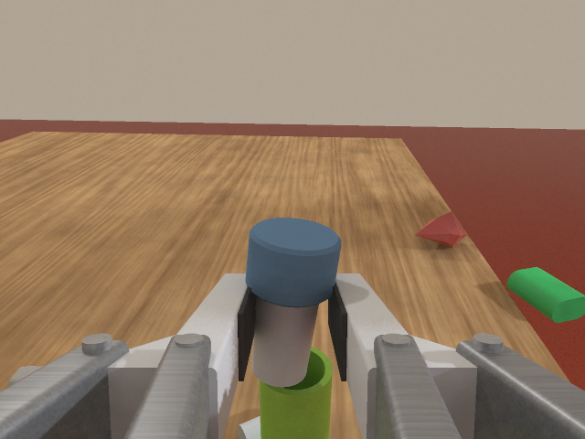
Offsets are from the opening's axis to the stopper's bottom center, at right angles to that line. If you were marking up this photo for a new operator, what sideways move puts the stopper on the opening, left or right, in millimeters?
Right, 4.9 mm
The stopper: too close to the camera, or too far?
Too close
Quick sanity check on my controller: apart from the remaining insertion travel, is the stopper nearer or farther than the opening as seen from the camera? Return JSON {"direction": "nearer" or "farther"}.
{"direction": "nearer"}
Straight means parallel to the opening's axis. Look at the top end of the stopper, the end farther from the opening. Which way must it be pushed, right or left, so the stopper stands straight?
Left
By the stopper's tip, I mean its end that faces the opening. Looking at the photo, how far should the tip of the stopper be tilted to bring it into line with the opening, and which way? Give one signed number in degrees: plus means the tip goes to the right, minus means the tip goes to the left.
6.3°
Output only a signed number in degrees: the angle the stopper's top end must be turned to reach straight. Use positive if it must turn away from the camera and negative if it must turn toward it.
-3.0
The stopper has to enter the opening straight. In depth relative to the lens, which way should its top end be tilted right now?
Toward the lens
